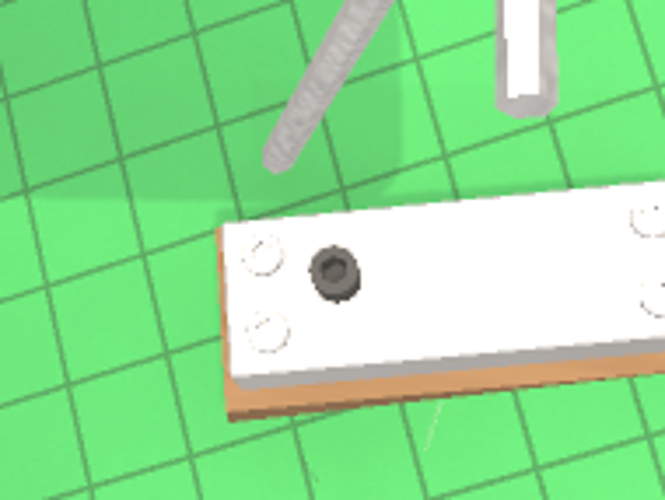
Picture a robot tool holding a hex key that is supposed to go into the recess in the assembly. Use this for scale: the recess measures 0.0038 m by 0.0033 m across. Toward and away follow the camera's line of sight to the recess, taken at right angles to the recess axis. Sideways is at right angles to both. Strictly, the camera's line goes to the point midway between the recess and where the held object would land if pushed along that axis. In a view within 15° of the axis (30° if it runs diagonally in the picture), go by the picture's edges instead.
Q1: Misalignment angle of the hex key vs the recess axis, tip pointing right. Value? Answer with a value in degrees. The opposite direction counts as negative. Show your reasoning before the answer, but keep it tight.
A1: Tip at (276, 159)
30 mm back along its center line: (352, 29)
If it were straight, that would be at (224, 44)
The difference has a component of 124.2 px right
At about 11.92 px/mm, that's 124.2 / 11.92 = 10.4 mm
Its rear end leans asin(10.4 / 30) = 20° that way, so its tip points left
Final answer: -20
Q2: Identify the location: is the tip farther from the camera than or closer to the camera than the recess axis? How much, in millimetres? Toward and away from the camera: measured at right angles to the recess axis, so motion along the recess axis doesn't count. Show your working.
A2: Tip at (276, 159), recess at (333, 269)
Gap along the axis ≈ 40.0 mm
Pushed straight in, it lands at (320, 259)
Its miss has a component of 15.0 px farther from the camera
Scale that way ≈ 7.47 px/mm
Offset = 15.0 / 7.47 = 2.0 mm
Final answer: Farther, 2.0 mm
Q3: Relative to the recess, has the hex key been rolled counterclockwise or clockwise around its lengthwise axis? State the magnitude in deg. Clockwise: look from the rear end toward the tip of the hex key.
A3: Can't tell exactly from this view: somewhere between 27 degrees clockwise and 5 degrees counterclockwise. A closer look or another angle would help.
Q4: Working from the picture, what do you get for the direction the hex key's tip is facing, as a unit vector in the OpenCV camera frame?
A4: [-0.29, 0.26, 0.92]
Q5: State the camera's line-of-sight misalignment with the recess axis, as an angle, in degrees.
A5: 16 degrees
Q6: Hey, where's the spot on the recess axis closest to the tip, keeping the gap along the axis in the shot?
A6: (292, 172)
